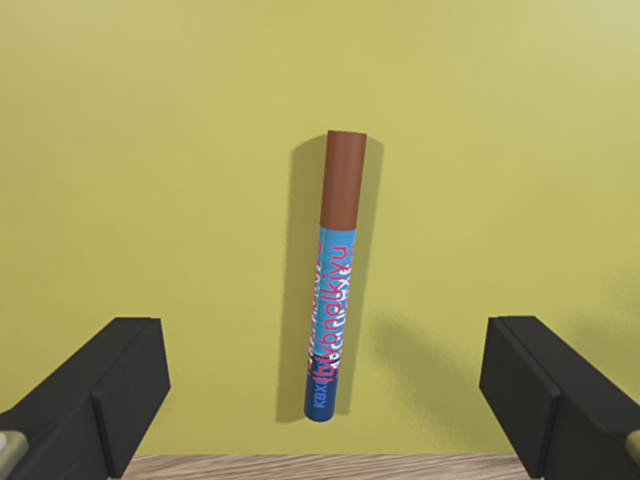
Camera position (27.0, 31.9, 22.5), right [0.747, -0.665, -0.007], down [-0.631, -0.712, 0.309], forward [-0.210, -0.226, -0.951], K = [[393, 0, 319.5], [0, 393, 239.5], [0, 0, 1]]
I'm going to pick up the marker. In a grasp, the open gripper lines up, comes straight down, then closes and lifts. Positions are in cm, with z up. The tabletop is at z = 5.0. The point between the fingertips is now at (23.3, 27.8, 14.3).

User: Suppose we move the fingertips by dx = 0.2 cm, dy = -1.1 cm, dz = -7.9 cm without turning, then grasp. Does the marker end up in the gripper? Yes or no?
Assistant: No

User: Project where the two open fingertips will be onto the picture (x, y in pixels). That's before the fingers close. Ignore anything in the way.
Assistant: (256, 261) and (431, 260)
